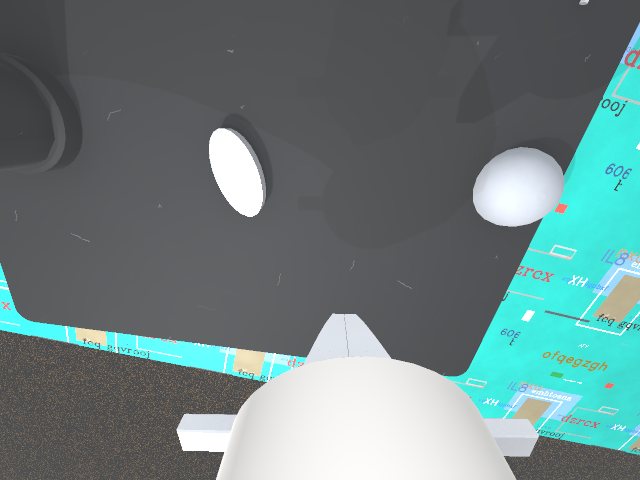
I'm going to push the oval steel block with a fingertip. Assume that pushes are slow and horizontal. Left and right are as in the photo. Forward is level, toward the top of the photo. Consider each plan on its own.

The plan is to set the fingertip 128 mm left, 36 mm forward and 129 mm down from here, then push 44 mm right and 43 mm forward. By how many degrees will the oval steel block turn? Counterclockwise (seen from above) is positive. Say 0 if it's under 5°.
-47

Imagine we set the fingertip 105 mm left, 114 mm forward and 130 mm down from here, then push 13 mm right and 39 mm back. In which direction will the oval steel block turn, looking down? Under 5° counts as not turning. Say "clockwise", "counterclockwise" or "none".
none

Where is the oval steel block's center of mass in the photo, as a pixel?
(239, 173)

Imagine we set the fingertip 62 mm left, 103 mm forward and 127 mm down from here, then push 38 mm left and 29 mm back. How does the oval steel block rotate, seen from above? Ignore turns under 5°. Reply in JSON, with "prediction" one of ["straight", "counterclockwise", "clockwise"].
{"prediction": "counterclockwise"}

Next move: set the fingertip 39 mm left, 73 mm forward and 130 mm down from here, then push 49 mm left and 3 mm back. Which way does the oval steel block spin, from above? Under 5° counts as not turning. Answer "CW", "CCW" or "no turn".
CCW

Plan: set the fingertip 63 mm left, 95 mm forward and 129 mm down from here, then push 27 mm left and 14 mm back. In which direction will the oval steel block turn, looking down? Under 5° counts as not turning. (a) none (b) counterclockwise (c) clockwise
b

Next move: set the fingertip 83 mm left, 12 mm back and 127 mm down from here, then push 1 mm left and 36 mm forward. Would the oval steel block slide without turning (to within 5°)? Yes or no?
Yes

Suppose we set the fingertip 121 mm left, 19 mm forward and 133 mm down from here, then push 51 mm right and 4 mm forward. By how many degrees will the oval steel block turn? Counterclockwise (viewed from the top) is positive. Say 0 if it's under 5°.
31

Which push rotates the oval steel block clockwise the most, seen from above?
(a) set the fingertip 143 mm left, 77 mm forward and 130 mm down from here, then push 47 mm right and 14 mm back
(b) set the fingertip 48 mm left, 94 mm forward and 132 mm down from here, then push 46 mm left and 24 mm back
(a)

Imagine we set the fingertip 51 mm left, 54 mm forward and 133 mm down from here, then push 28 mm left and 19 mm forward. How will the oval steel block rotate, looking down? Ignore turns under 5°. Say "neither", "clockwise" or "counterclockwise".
counterclockwise
